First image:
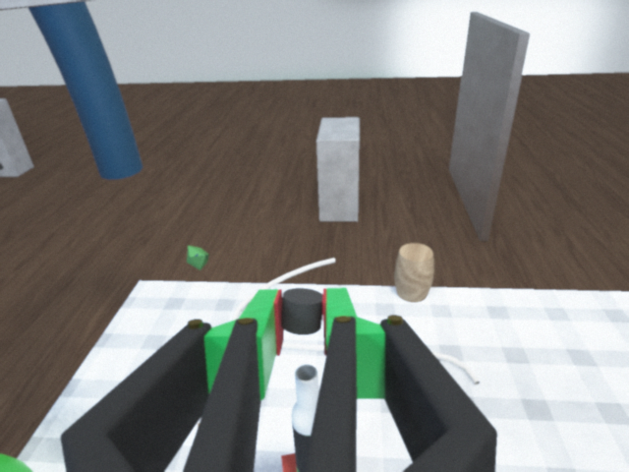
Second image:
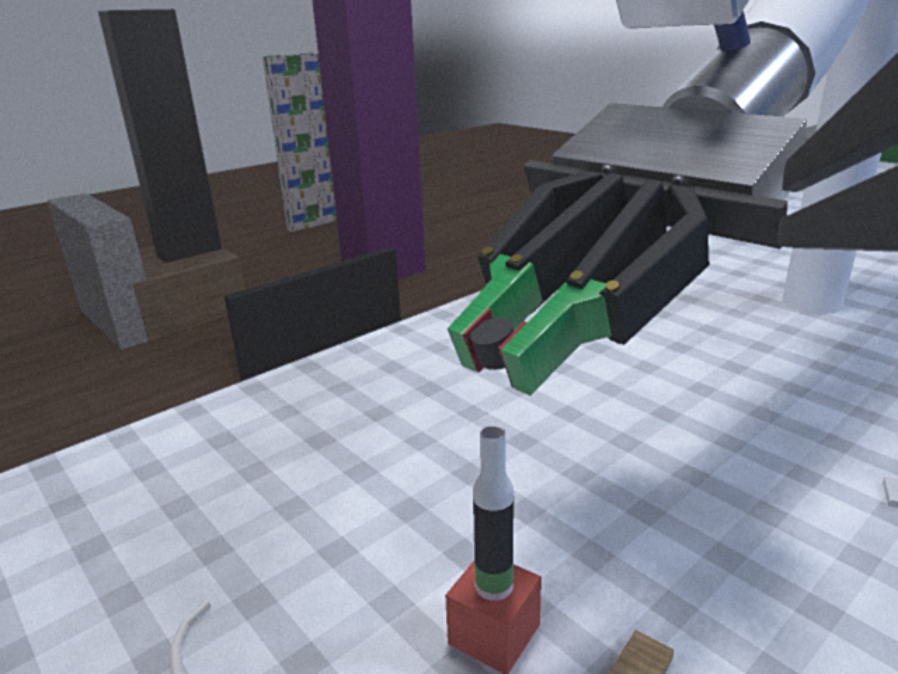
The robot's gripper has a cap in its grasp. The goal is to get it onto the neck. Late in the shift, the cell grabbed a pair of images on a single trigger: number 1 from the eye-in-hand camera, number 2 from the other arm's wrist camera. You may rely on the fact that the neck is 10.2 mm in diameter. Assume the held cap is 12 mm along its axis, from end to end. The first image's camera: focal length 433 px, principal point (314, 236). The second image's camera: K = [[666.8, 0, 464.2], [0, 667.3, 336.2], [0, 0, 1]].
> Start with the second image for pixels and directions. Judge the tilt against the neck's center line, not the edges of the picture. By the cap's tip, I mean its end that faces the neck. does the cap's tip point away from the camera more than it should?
yes

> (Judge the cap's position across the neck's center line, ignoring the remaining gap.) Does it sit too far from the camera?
Yes.

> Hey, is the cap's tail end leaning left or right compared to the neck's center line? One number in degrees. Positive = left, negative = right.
+16

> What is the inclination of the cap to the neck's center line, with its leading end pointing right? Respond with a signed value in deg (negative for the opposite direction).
+16

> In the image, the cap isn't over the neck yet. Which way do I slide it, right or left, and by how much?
Left, 3.1 mm

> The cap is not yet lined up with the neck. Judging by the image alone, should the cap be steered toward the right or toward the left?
Toward the left

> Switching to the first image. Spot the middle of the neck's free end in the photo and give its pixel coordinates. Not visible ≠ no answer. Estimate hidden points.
(306, 372)

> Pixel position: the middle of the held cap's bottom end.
(300, 325)

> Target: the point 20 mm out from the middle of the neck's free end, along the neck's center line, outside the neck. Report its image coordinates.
(303, 338)

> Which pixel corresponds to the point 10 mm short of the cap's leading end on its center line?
(303, 301)

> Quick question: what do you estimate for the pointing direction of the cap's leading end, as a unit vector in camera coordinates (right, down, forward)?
[-0.09, 0.96, 0.26]

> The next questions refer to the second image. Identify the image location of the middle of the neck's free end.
(492, 432)

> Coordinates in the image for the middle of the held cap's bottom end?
(500, 357)

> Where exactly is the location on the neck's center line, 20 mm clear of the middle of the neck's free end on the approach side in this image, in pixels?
(492, 388)

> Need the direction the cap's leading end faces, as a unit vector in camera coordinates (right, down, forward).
[0.31, 0.79, 0.53]

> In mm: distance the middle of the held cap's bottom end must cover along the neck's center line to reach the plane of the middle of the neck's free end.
31.4 mm

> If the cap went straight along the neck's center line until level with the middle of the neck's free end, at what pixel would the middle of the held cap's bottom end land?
(500, 428)

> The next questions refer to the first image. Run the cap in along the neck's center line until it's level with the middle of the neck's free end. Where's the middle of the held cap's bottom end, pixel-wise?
(305, 381)

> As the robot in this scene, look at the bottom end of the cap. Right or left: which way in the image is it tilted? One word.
left

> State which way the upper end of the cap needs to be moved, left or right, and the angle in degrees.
Left, 8 degrees
